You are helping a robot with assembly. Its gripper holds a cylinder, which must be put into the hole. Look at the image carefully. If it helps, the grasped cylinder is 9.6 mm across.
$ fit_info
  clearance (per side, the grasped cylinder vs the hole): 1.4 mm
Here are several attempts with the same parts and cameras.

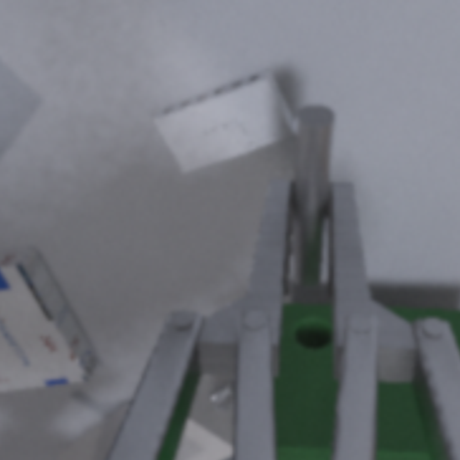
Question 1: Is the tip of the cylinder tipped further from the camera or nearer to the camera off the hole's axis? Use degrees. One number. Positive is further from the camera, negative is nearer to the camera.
9

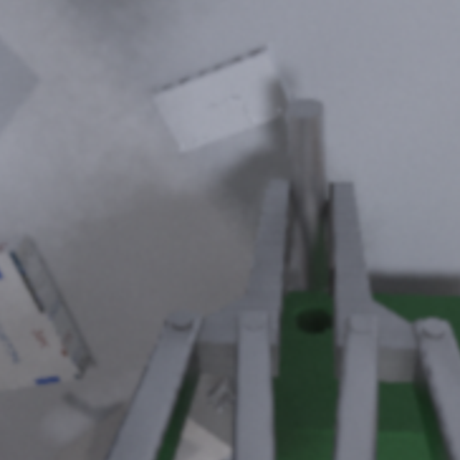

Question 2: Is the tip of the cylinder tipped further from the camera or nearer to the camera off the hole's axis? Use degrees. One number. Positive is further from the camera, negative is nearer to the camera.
8
